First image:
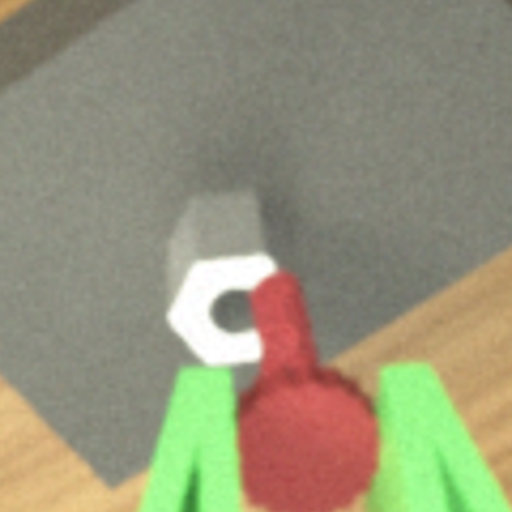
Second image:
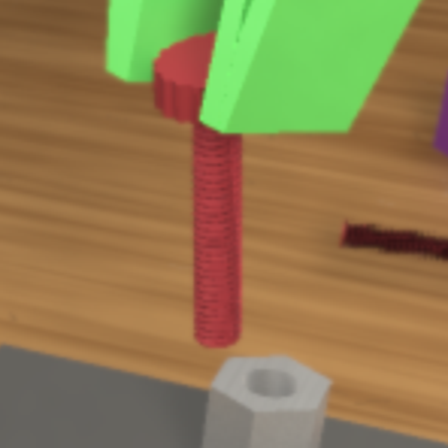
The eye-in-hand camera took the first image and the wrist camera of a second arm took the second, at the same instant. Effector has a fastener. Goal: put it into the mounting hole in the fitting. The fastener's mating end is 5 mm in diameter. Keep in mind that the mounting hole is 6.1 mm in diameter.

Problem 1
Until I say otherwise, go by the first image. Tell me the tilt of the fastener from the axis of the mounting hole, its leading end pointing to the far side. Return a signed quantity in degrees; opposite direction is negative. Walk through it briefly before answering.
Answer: If it were straight, the fastener would be seen about 32° from end-on
It's seen about 23° from end-on
Its tail end leans 32 - 23 = 9° to the near side, so its leading end points to the far side
Final answer: 9
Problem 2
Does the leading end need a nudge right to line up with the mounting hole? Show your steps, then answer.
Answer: Leading end at [276, 293], mounting hole at [236, 311]
Gap along the axis ≈ 5.5 mm
Pushed straight in, it lands at [272, 263]
Its miss has a component of 40.5 px right
Scale that way ≈ 10.36 px/mm
Offset = 40.5 / 10.36 = 3.9 mm
Final answer: no
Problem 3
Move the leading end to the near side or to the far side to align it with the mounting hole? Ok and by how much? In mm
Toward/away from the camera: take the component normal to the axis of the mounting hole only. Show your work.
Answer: The first image: leading end at [276, 293], mounting hole at [236, 311]
The second image: leading end at [218, 336], mounting hole at [271, 383]
Let g be the gap along the axis, d the offset away from the first image's camera, and s the offset to the right in the first image
s ≈ 3.9 mm
In the first image it looks -1.3 mm out along the axis: 0.54 g + 0.84 d - 0.02 s = -1.3
In the second image it looks 4.1 mm out along the axis: 0.87 g + 0.38 d + 0.31 s = 4.1
Solving: g = 5.5 mm, d = -5.0 mm
Final answer: 5.0 mm to the far side
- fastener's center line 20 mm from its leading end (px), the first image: [293, 387]
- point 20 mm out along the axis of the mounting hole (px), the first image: [248, 432]
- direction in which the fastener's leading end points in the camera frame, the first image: [0.01, -0.19, 0.98]
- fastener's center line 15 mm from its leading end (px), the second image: [217, 213]
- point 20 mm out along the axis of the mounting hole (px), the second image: [298, 212]
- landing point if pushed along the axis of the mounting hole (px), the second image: [211, 381]
